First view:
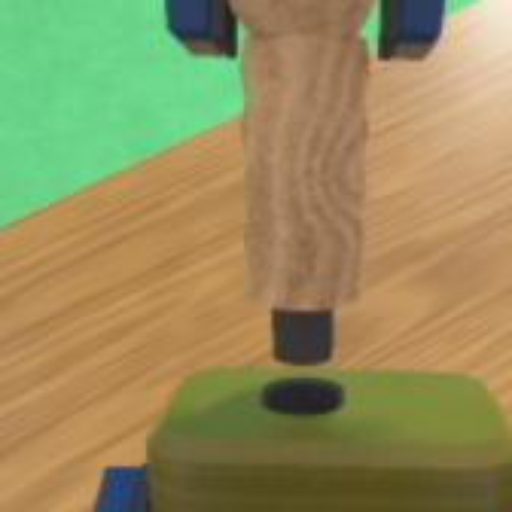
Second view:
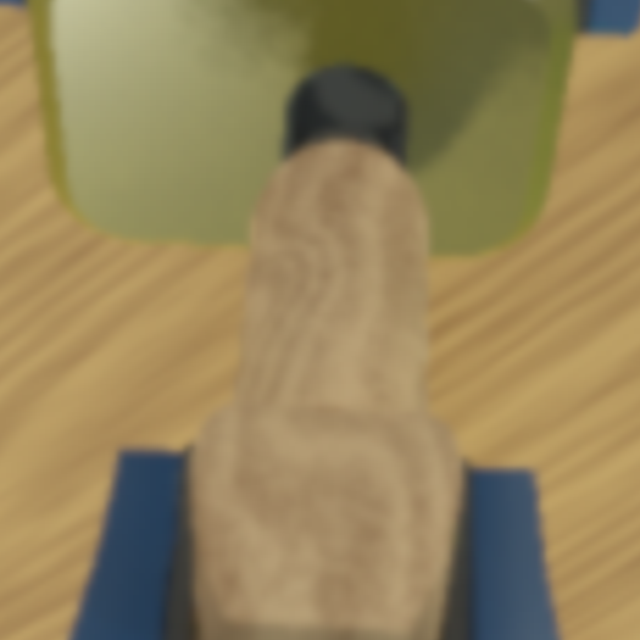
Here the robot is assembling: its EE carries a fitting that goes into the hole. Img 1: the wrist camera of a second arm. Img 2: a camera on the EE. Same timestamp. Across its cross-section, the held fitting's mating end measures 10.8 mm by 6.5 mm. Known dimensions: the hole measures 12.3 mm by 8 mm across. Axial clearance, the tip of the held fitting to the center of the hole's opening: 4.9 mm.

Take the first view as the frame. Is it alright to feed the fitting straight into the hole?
Yes. It's lined up and straight, so guide it straight in.
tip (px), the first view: (303, 352)
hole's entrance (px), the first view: (302, 395)
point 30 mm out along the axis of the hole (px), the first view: (305, 96)
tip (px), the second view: (342, 185)
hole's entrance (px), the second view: (344, 143)
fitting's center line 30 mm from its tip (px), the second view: (325, 497)
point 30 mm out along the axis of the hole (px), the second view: (328, 439)
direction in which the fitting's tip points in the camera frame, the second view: [0.05, -0.79, 0.61]
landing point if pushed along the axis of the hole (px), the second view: (344, 143)
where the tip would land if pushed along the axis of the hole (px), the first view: (302, 395)
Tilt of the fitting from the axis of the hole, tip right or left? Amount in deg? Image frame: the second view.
0°
